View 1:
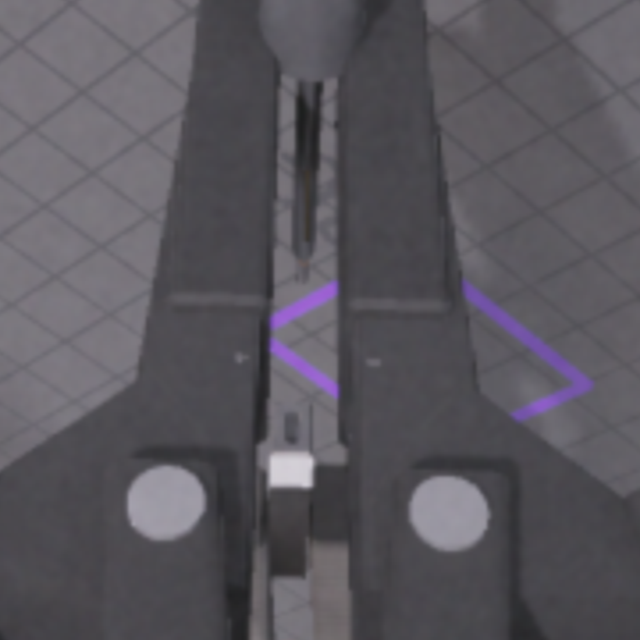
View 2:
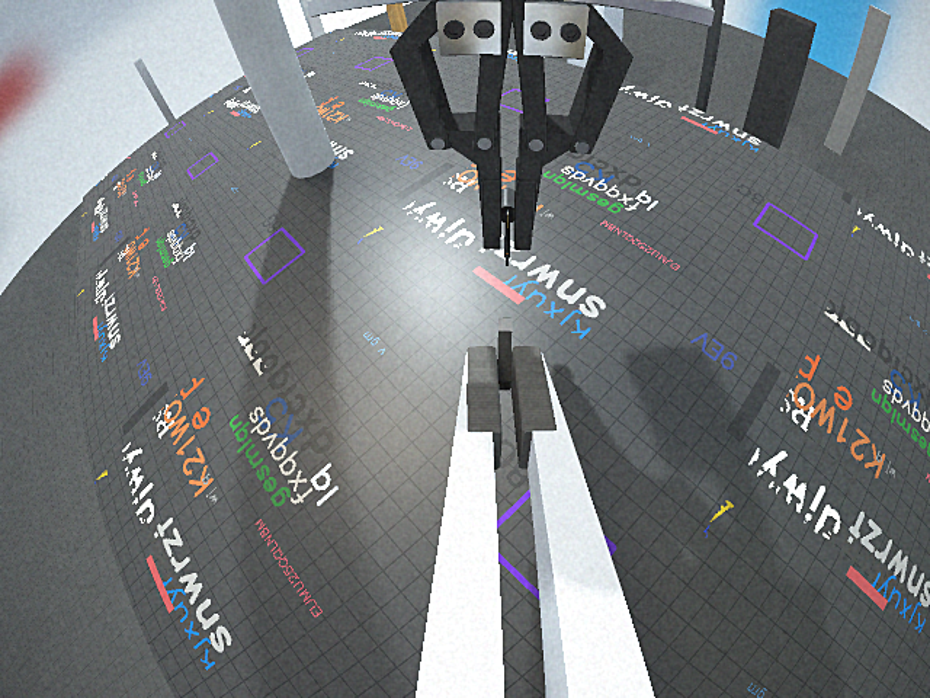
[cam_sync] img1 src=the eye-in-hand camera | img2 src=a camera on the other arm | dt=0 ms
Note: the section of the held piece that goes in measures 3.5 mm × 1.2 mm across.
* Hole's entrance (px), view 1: [291, 427]
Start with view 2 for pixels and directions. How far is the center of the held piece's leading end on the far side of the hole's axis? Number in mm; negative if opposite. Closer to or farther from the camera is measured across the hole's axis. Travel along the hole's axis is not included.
-1.3
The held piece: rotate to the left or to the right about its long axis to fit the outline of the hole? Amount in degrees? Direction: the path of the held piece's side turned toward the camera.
Hard to tell from this view: somewhere between 25 deg left and 5 deg right. I'd look again from closer, or from another side.
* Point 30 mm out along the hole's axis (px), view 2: [506, 259]
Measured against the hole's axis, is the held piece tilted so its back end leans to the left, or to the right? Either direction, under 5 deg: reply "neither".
neither
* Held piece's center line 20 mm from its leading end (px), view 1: [308, 118]
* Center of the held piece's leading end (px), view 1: [302, 270]
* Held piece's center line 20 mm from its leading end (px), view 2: [507, 228]
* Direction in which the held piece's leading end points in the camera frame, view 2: [-0.06, 0.86, -0.51]
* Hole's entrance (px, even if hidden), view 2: [505, 323]
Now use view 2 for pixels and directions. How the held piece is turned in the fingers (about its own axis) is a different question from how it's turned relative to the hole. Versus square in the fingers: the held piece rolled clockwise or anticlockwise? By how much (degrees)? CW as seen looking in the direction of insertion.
Hard to tell from this view: probably between 26 deg clockwise and 4 deg anticlockwise. I'd look again from closer, or from another side.
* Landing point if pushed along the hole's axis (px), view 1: [295, 438]
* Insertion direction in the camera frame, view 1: [-0.01, 0.80, 0.60]
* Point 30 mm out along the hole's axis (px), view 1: [298, 236]
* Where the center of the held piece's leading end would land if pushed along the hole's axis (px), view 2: [506, 320]
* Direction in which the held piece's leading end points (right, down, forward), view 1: [-0.01, 0.80, 0.60]
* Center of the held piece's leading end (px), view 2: [507, 263]
